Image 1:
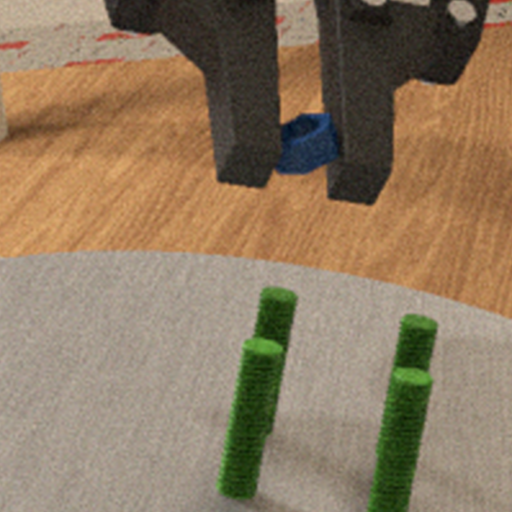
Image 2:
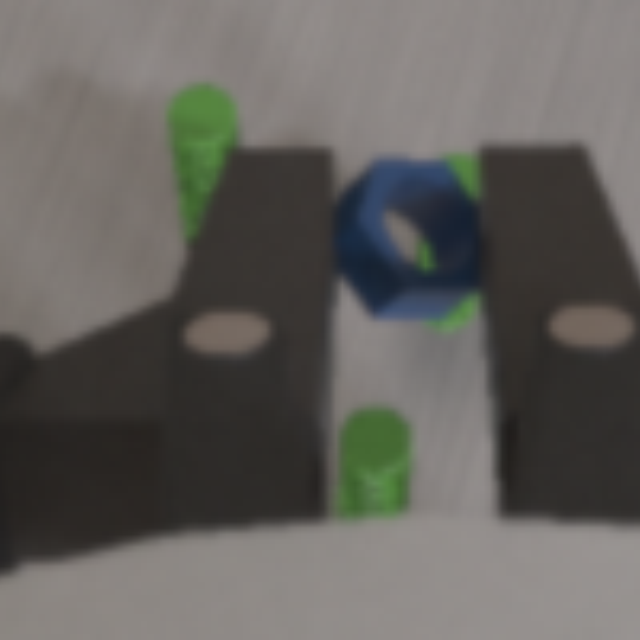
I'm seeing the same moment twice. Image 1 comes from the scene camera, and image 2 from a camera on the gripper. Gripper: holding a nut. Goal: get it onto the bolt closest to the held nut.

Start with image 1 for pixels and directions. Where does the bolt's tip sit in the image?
(279, 293)

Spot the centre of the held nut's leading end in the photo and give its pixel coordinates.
(309, 158)

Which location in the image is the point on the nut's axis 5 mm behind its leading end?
(298, 129)

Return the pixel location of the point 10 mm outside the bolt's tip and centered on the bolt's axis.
(291, 231)

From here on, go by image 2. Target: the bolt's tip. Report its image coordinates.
(376, 439)

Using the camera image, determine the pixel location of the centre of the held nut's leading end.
(388, 256)

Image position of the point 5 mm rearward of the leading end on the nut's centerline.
(428, 224)

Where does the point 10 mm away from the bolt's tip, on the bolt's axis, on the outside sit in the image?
(379, 387)

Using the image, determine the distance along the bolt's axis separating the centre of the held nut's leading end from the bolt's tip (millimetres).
23 mm

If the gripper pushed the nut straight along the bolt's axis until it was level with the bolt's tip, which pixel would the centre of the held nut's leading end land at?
(380, 390)

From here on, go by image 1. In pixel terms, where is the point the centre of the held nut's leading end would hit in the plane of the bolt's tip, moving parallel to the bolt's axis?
(282, 302)

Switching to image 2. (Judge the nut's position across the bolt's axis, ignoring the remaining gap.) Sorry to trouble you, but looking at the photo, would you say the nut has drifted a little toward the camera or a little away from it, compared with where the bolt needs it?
away

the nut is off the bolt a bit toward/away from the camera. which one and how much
away, 4 mm

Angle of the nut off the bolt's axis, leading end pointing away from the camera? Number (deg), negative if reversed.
-5

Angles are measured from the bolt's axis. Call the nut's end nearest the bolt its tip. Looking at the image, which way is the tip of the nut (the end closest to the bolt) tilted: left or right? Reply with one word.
left
